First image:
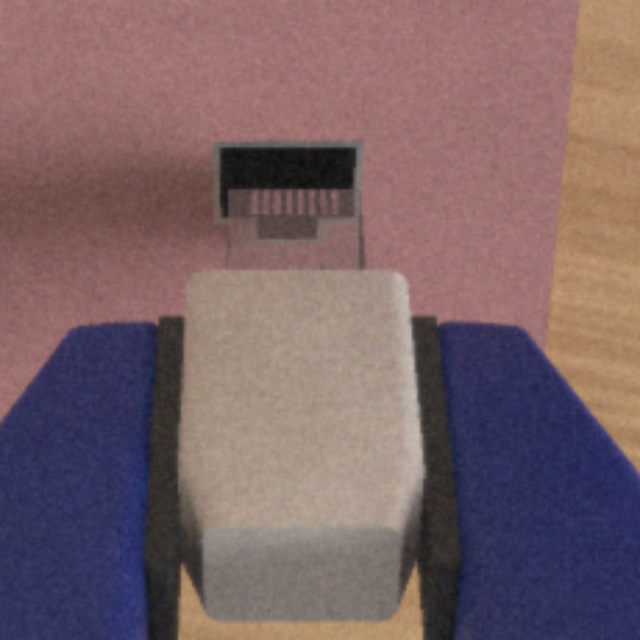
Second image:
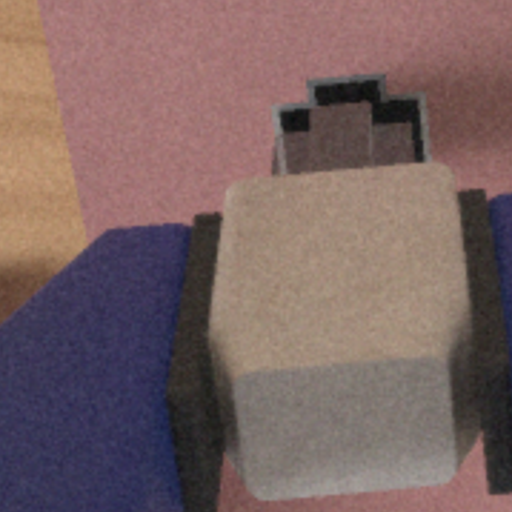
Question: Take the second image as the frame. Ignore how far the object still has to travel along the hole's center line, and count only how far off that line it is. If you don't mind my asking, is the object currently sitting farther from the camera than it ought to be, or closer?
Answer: closer
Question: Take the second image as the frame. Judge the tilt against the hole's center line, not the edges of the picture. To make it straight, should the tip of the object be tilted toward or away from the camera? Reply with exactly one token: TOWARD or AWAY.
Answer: TOWARD
